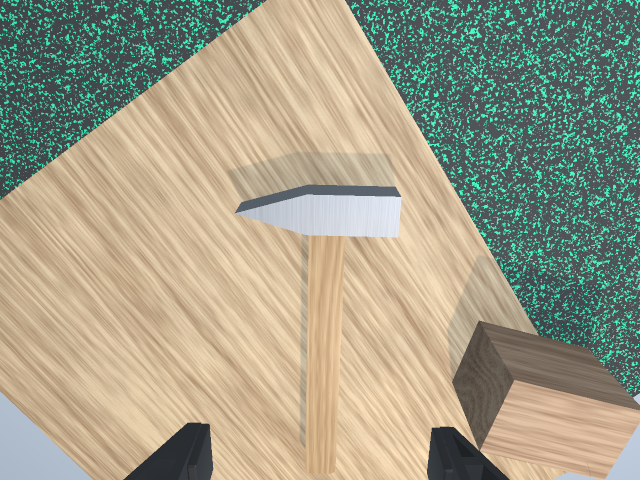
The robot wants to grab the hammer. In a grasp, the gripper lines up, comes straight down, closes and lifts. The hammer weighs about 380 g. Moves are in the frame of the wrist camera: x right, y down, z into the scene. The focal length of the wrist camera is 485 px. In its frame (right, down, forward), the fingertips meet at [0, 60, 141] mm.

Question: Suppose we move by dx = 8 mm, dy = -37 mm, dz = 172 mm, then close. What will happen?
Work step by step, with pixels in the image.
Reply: Open fingertips: [283, 275] and [381, 277]
Their height above the table: 3 mm
Way in: clear.
The fingers overlap it by 15 mm from their tips.
Width at the pads: 22 mm
Once gripped, the pads press on it head-on.
Weight: about 380 g
Center of mass: [331, 228], 36 mm horizontally from the middle of where it's gripped
The pads can hold that.
Answer: It's held firmly, and lifts cleanly.

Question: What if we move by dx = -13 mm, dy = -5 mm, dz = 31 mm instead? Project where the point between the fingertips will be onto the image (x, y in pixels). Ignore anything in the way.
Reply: [284, 397]

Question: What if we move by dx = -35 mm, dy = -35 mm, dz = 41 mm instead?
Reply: [225, 307]

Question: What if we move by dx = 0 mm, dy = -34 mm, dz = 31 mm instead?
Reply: [320, 315]

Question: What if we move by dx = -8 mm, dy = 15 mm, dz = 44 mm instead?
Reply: [298, 438]

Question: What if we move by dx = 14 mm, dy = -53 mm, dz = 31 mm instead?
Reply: [359, 262]

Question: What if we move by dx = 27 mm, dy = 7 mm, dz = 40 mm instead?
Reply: [392, 419]
